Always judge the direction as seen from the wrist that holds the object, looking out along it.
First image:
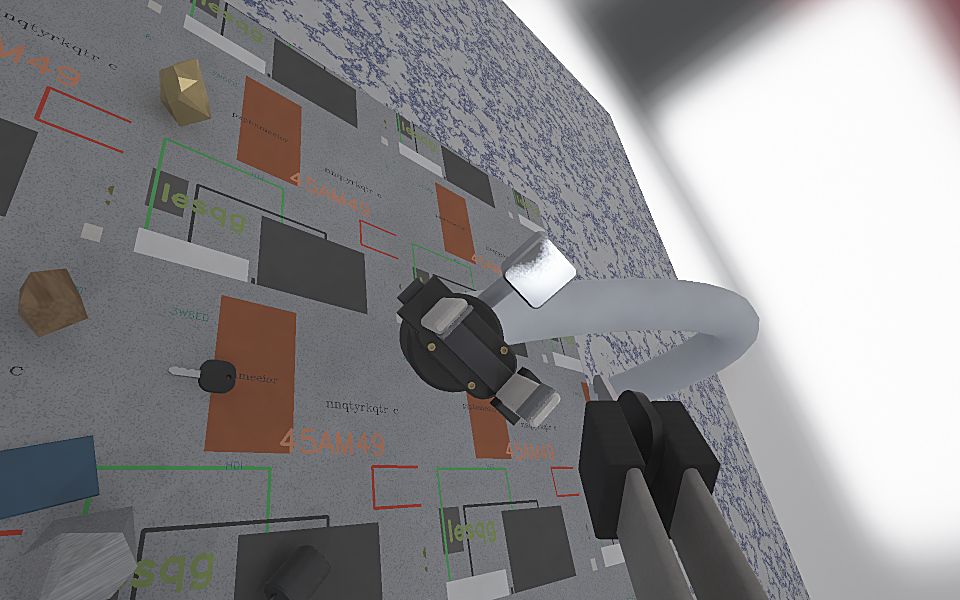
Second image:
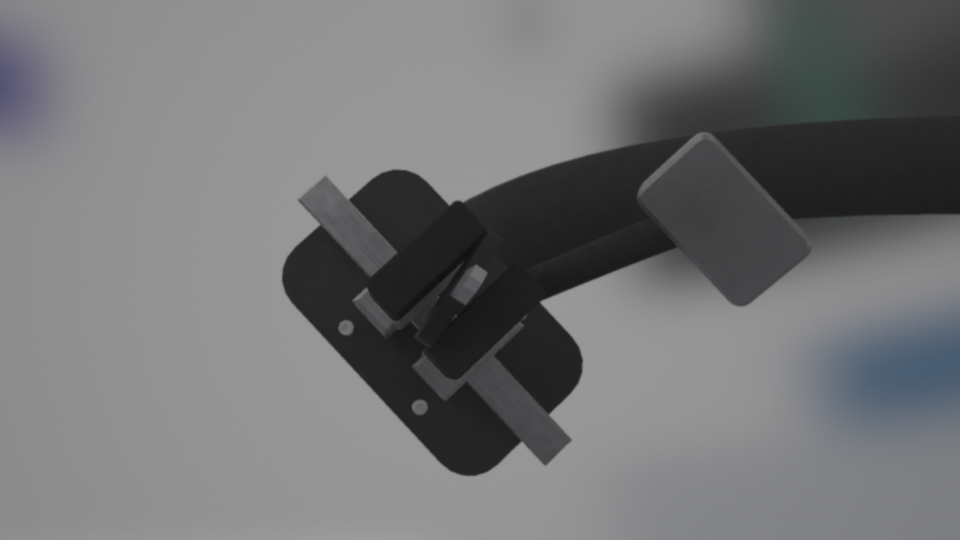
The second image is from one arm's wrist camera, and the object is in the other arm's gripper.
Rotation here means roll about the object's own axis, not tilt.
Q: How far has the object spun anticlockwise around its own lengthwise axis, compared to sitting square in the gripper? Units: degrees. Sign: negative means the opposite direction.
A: -13
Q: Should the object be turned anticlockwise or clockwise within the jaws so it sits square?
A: Anticlockwise
